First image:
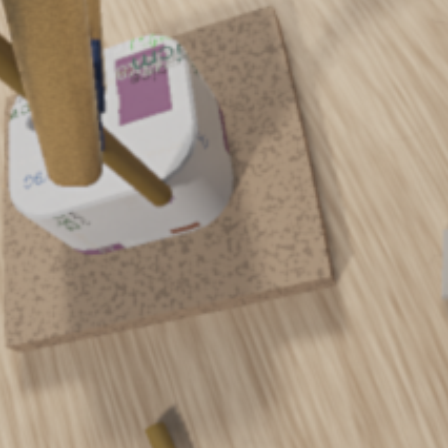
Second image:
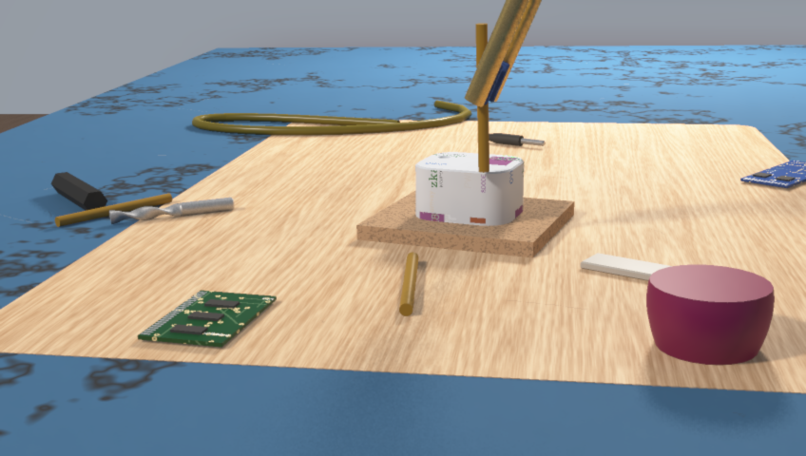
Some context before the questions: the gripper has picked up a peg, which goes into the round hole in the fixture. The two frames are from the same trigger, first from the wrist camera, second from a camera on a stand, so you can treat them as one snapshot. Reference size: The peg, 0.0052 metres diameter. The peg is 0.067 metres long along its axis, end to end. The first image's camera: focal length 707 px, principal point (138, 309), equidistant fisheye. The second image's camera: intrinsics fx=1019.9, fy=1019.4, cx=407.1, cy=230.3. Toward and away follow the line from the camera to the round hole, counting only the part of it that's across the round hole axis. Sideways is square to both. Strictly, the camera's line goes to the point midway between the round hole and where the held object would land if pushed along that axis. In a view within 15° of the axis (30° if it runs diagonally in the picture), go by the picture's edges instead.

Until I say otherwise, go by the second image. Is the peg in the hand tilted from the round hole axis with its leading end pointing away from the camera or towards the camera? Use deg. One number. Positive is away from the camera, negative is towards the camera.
+2

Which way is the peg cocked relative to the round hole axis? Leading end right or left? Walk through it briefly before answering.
Leading end at (484, 171)
50 mm back along its center line: (482, 62)
If it were straight, that would be at (485, 61)
The difference has a component of 3.0 px left
At about 2.25 px/mm, that's 3.0 / 2.25 = 1.3 mm
Its back end leans asin(1.3 / 50) = 1° that way, so its leading end points right
Answer: Right

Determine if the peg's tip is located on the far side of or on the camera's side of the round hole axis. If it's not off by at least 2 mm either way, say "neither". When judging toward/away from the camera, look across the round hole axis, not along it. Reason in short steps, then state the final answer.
The second image: leading end at (484, 171), round hole at (444, 157)
The first image: leading end at (161, 195), round hole at (36, 120)
Let g be the gap along the axis, d the offset away from the second image's camera, and s the offset to the right in the second image
s ≈ 18.9 mm
In the second image it looks -6.5 mm out along the axis: 0.98 g + 0.2 d = -6.5
In the first image it looks -29.2 mm out along the axis: 0.71 g + 0.67 d - 0.22 s = -29.2
Solving: g = 1.3 mm, d = -38.7 mm
Answer: Camera's side
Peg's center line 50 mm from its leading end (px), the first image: (26, 79)
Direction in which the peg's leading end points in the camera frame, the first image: [0.42, 0.21, 0.88]
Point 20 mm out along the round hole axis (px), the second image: (444, 117)
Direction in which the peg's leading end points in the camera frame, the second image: [0.04, 0.95, 0.31]
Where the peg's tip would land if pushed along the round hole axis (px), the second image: (484, 173)
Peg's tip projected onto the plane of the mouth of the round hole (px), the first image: (163, 197)

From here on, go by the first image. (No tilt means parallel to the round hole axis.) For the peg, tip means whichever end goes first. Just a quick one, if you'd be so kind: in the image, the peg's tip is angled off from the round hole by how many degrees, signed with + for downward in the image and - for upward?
-2°

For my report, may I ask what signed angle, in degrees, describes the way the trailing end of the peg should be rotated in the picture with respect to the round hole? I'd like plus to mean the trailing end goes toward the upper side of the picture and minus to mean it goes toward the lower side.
+2°
